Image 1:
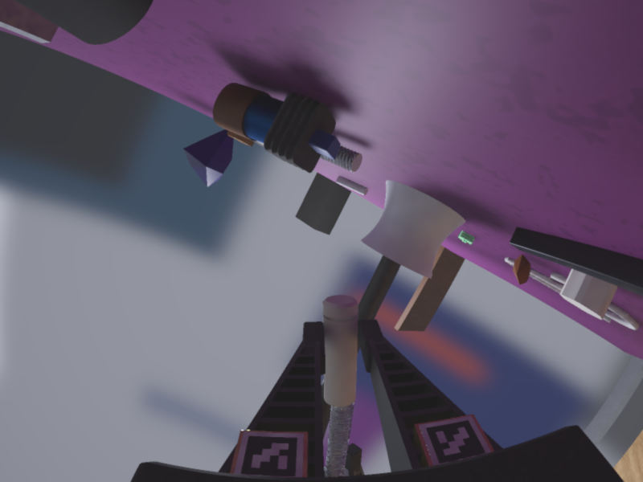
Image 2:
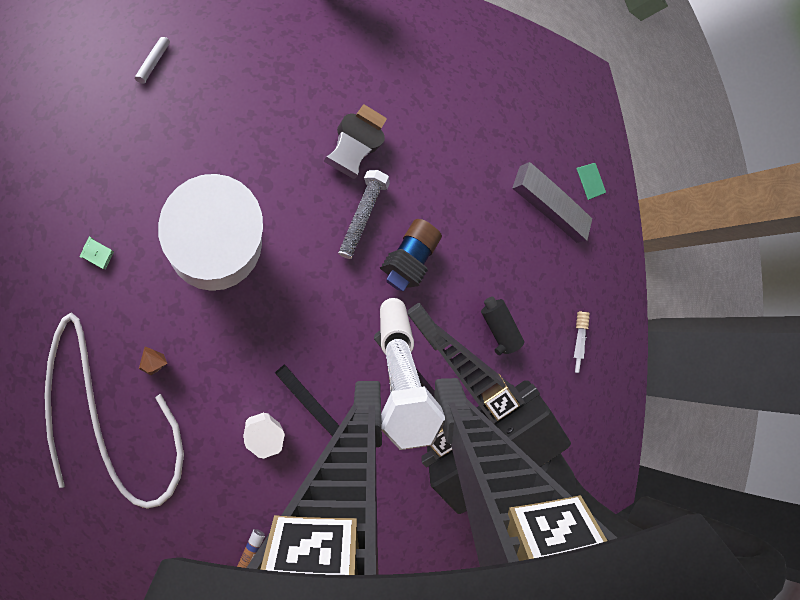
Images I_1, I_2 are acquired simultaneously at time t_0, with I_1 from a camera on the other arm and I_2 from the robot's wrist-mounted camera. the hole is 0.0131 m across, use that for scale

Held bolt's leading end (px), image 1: (343, 401)
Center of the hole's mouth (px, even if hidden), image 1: (339, 398)
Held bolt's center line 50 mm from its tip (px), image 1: (335, 460)
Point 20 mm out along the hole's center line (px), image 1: (339, 426)
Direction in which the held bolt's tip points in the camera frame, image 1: [0.04, -0.98, -0.19]
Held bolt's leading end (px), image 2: (397, 350)
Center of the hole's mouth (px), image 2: (397, 344)
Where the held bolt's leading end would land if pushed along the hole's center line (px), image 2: (397, 349)
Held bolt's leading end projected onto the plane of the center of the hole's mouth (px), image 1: (343, 400)
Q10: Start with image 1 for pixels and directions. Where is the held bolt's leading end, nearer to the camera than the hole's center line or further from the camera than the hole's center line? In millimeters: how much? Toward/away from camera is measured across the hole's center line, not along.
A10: Nearer, 1.8 mm
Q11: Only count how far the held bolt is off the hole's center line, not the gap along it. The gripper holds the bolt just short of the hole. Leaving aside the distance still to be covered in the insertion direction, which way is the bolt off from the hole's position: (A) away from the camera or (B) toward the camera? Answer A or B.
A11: B
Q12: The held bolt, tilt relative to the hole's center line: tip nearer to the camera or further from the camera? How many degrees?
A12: Nearer, 3.2°
